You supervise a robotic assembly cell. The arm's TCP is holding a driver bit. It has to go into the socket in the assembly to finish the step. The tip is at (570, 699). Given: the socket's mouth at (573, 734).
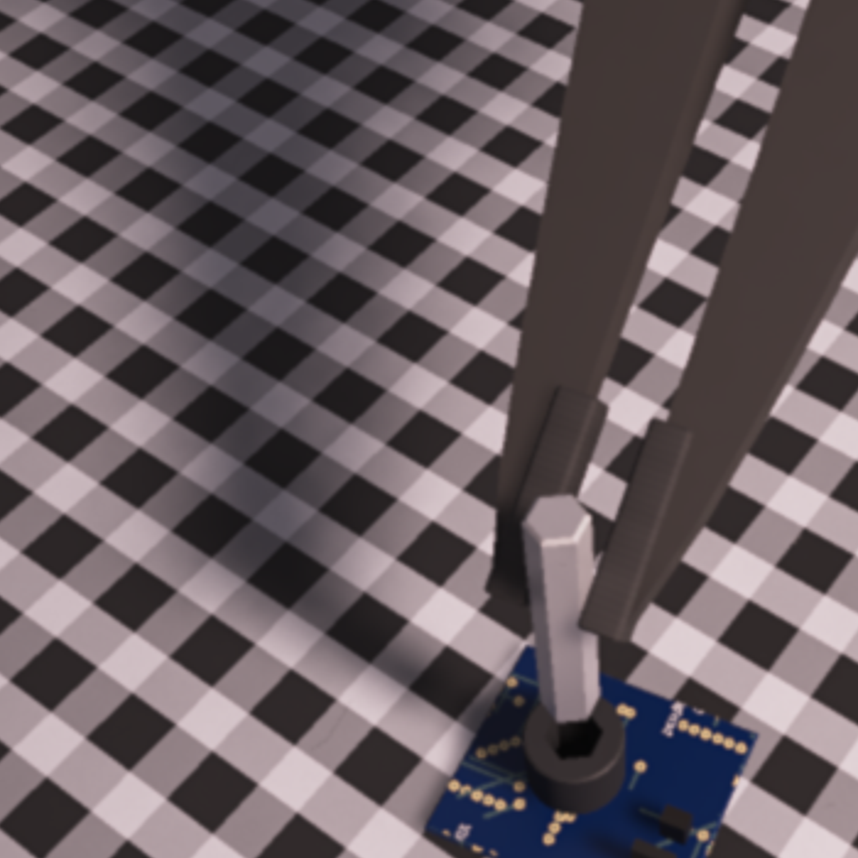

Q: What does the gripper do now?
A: It's lined up and straight, so slide it straight in.
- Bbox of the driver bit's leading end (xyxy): [546, 679, 593, 720]
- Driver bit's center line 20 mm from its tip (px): (565, 634)
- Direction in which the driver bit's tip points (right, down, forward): [0.01, 0.63, 0.77]
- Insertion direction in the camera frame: [0.00, 0.63, 0.77]
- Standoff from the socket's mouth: 12 mm
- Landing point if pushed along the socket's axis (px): (572, 735)
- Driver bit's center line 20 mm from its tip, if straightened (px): (565, 633)
